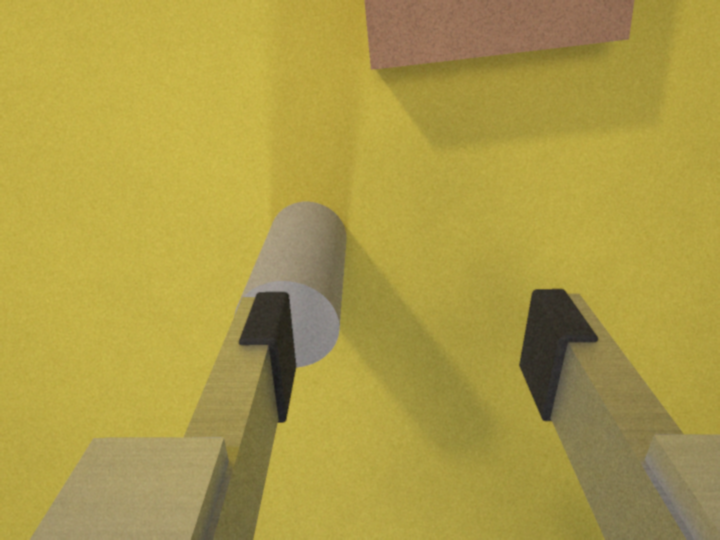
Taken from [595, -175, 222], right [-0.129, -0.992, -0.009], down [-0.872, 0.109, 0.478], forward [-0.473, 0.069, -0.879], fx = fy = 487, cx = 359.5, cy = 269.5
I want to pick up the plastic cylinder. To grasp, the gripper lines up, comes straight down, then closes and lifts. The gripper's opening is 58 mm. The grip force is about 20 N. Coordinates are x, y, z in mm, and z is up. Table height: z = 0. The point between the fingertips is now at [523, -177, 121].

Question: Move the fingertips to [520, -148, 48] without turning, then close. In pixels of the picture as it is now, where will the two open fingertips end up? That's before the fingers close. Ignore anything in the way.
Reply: [246, 235] and [394, 233]

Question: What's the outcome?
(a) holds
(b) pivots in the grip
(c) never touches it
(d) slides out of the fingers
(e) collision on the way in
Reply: d

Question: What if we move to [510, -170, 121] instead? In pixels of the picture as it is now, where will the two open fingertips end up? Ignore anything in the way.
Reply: [277, 374] and [496, 372]

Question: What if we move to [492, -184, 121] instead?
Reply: [337, 417] and [545, 415]
